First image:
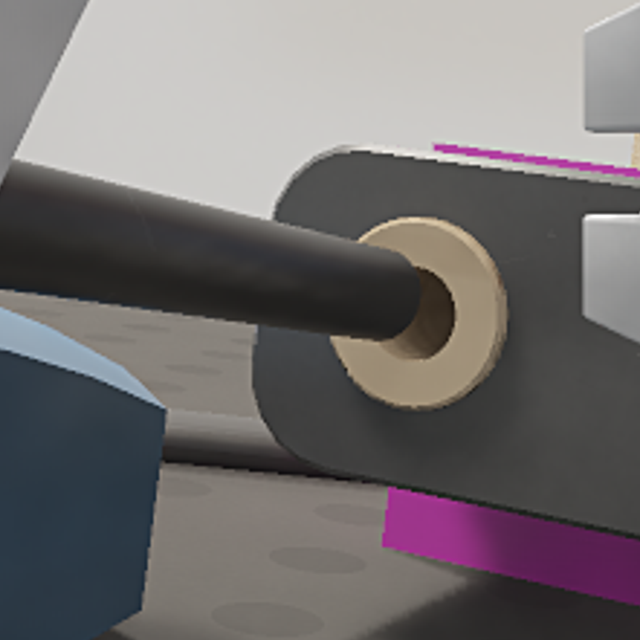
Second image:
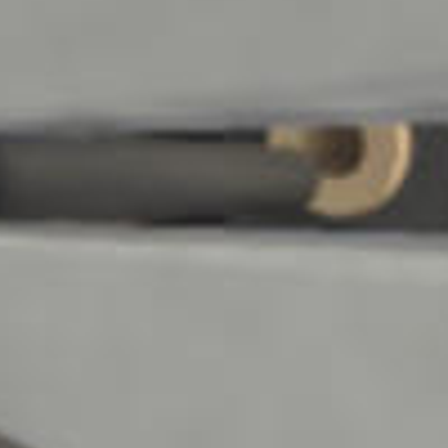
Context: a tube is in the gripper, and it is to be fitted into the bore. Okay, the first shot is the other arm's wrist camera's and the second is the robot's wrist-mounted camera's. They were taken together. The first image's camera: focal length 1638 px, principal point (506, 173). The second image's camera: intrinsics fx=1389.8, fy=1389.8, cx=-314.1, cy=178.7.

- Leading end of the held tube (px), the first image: (380, 294)
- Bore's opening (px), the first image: (411, 314)
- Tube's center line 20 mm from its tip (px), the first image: (224, 265)
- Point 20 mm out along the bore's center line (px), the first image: (295, 325)
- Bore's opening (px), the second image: (331, 144)
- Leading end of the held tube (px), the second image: (287, 179)
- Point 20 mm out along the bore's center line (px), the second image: (220, 160)
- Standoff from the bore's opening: 12.3 mm
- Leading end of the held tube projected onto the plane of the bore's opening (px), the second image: (353, 168)
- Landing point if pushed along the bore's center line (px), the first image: (444, 290)
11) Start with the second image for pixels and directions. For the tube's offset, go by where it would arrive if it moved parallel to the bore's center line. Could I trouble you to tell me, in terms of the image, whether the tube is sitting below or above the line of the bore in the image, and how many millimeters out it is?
Below, 3.0 mm
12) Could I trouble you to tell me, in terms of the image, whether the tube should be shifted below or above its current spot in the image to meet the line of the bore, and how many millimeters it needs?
Above, 3.0 mm
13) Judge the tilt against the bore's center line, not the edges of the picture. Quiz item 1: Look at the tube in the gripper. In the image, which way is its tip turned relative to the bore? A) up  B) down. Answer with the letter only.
B
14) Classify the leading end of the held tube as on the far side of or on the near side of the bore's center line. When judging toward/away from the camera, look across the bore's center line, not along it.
Near side
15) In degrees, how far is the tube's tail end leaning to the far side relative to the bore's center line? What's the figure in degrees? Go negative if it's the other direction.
-7
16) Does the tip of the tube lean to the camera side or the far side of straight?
It leans to the far side, by 7°.
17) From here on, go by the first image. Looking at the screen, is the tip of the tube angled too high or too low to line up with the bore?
Too low
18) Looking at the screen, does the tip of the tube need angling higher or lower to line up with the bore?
Higher
